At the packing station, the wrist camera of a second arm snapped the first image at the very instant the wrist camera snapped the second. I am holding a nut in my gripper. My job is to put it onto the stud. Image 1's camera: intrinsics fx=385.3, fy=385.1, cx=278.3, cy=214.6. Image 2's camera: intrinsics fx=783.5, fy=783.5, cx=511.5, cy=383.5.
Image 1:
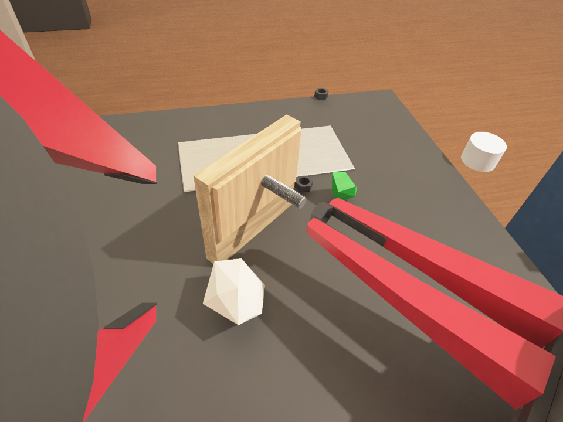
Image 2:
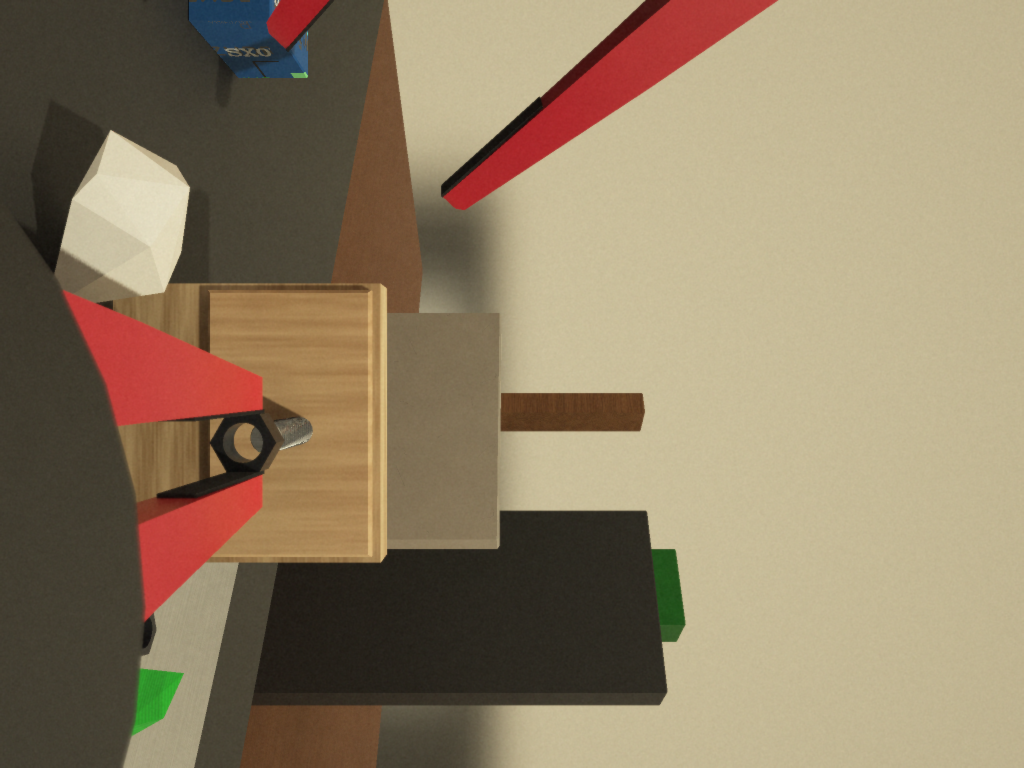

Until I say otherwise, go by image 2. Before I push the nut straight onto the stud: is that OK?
Yes. It's lined up and straight, so push it straight on.
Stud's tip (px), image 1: (302, 203)
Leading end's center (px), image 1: (316, 211)
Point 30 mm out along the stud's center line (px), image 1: (345, 229)
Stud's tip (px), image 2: (265, 437)
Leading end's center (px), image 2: (253, 440)
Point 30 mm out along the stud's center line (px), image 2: (219, 447)
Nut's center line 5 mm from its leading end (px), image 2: (245, 442)
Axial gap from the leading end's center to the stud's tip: 10.2 mm
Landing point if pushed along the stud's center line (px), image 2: (266, 437)
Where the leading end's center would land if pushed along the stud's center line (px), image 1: (302, 203)
